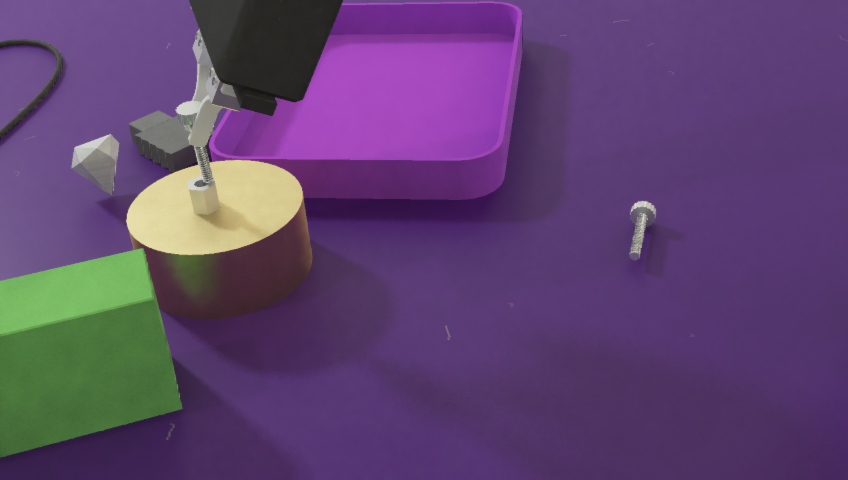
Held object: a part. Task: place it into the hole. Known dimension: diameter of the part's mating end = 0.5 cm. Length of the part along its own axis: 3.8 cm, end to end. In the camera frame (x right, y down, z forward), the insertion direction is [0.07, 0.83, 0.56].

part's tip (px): [208, 180]
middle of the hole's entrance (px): [201, 183]
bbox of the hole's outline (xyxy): [194, 179, 208, 186]
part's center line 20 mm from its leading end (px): [198, 142]
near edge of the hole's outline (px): [202, 186]
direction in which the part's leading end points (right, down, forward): [0.09, 0.79, 0.61]
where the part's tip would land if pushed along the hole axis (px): [208, 181]
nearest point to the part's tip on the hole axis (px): [201, 181]
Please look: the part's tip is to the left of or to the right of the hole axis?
right
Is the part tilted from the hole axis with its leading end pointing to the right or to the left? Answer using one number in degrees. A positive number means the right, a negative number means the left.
2
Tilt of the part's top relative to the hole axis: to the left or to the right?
left
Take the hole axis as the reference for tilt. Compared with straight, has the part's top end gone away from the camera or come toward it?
Toward
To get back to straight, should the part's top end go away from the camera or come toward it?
Away
